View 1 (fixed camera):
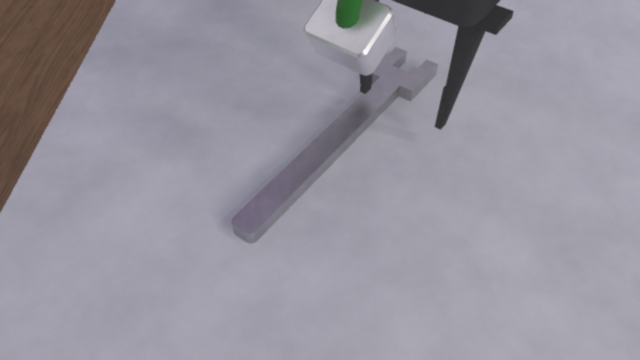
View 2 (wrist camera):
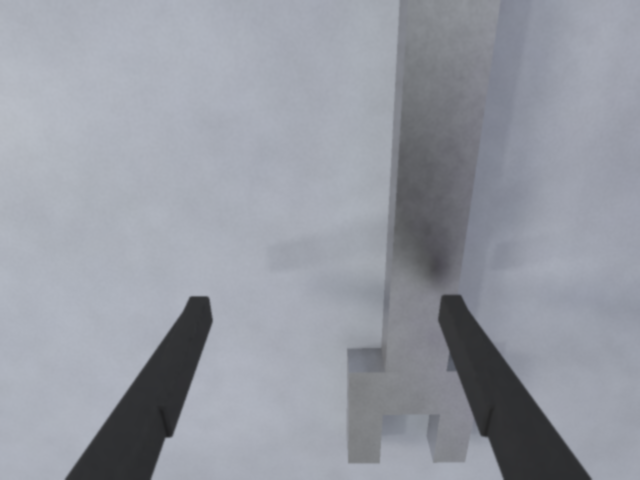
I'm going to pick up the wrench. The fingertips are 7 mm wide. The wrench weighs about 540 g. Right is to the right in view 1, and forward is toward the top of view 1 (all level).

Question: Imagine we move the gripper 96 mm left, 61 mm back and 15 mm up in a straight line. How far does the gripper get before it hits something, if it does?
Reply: All the way
